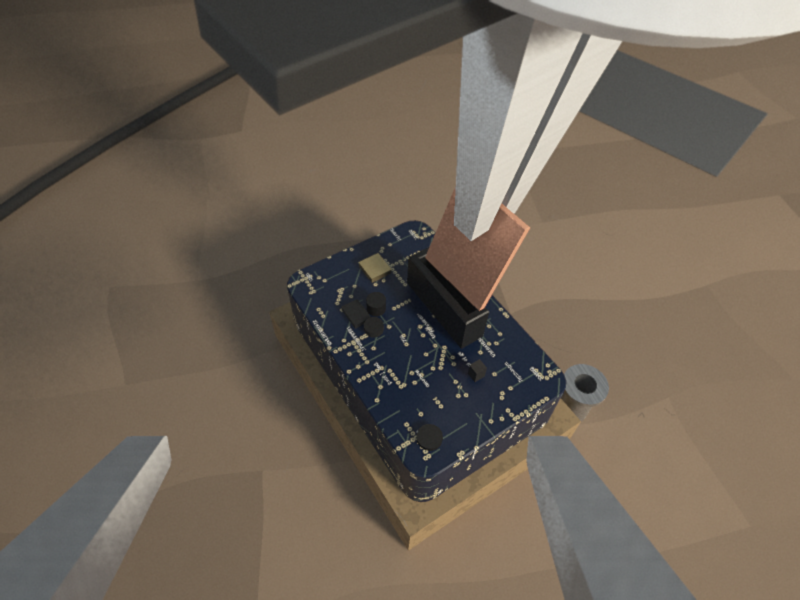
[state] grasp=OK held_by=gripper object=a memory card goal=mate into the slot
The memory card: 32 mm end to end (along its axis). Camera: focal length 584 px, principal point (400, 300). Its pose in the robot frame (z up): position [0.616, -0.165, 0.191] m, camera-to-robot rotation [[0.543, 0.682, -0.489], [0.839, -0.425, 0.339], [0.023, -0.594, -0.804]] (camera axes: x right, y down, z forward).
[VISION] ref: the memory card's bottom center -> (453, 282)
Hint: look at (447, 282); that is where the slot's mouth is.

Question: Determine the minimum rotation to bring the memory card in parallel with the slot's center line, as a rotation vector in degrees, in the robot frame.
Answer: [15, -3, 0]
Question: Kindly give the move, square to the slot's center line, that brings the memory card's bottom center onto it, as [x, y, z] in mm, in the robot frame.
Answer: [-2.6, -0.1, 0.0]
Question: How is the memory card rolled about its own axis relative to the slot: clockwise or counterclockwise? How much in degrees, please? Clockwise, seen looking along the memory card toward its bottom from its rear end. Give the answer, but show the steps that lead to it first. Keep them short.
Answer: Across its bottom, its midline runs from (427, 256) to (481, 309)
Matched to the slot, that would run from (431, 255) to (477, 311)
So it's rolled about 8° counterclockwise
Answer: 8° counterclockwise
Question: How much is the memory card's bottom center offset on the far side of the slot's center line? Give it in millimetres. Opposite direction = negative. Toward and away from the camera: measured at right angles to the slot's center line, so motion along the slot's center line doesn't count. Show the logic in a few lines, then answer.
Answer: Bottom at (453, 282), slot at (447, 282)
Gap along the axis ≈ 2.7 mm
Pushed straight in, it lands at (452, 288)
Its miss has a component of 4.7 px towards the camera
Scale that way ≈ 2.58 px/mm
Offset = 4.7 / 2.58 = 1.8 mm
Answer: -1.8
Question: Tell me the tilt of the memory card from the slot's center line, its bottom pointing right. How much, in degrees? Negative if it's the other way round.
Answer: -13
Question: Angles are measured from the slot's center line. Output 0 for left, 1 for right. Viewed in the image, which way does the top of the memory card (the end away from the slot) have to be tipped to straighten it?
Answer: 0
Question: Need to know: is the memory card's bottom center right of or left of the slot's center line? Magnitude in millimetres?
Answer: 1.8 mm right
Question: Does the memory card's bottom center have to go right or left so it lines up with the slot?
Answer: left
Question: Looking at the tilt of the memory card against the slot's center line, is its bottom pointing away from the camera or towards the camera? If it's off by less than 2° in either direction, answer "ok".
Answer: towards
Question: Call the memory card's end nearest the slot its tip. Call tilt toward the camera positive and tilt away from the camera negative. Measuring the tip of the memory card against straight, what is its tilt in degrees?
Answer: +9°
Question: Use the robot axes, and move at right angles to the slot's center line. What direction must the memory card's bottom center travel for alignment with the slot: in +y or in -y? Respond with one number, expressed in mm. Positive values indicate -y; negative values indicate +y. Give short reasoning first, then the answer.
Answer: Move right ≈ -1.8 mm, along [0.68, 0.74, 0.00]
Move away from the camera ≈ 1.8 mm, along [-0.74, 0.68, 0.00]
y: -1.8 × 0.74 + 1.8 × 0.68 = -0.1 mm
Answer: 0.1
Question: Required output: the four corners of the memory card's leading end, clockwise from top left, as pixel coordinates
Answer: (424, 258), (429, 255), (483, 308), (479, 311)
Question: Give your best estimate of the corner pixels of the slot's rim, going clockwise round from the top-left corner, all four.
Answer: (420, 258), (428, 253), (477, 308), (468, 313)
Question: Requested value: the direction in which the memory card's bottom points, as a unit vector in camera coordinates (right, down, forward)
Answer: [-0.27, 0.65, 0.71]
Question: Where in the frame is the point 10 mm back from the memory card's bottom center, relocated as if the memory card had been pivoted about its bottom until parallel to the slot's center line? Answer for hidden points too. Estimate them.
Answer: (457, 261)
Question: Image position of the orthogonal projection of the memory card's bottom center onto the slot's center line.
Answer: (448, 277)
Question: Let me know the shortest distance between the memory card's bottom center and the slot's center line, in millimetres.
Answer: 2.6
